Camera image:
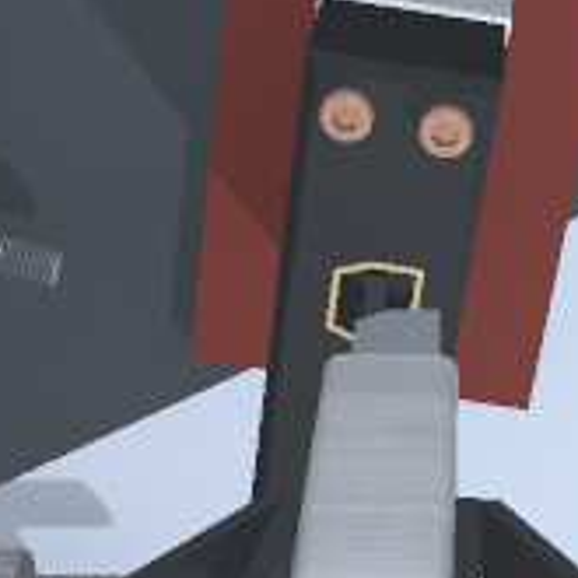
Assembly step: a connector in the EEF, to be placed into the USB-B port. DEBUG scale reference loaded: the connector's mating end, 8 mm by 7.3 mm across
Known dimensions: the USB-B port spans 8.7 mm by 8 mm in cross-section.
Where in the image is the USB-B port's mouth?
[373, 305]
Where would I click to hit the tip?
[397, 348]
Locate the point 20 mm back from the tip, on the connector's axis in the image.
[387, 460]
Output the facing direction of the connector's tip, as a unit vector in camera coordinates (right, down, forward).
[0.04, -0.45, 0.89]
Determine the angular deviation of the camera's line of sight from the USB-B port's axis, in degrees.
28
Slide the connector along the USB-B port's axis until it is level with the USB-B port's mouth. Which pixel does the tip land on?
[416, 208]
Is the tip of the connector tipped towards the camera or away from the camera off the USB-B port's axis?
Away
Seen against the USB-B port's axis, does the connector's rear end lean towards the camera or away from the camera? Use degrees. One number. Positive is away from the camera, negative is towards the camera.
-3
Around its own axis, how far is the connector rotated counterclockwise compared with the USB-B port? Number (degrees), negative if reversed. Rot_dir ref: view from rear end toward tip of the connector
+9
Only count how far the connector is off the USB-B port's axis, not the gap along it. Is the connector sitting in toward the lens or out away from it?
in
